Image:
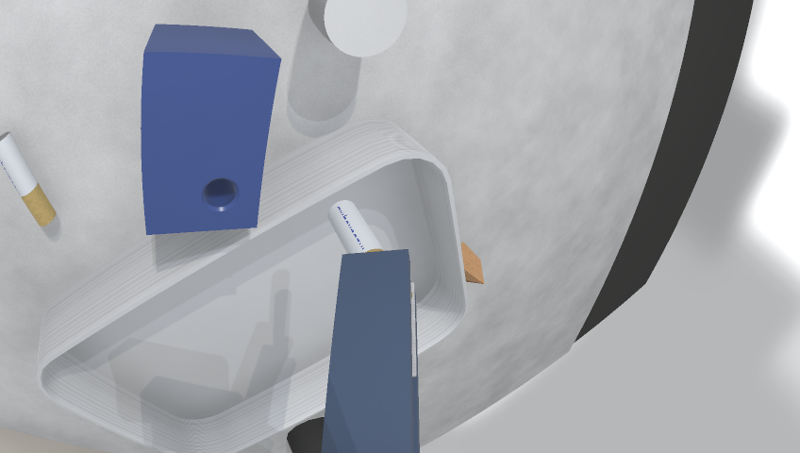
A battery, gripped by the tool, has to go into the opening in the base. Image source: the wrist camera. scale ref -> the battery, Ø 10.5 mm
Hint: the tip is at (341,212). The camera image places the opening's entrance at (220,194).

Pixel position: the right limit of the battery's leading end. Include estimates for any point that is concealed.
(354,206)

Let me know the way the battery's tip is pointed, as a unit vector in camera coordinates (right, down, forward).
[-0.44, -0.58, 0.68]

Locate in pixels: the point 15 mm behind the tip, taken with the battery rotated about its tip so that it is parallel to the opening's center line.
(359,237)

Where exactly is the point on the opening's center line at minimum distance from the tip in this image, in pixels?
(224,211)

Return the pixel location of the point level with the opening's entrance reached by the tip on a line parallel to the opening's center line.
(331,196)

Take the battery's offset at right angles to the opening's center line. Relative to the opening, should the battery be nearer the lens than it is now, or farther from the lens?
Nearer

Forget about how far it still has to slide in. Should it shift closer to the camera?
Yes

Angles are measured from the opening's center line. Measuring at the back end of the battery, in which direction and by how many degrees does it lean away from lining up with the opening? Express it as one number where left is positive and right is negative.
+2°

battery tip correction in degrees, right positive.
-2
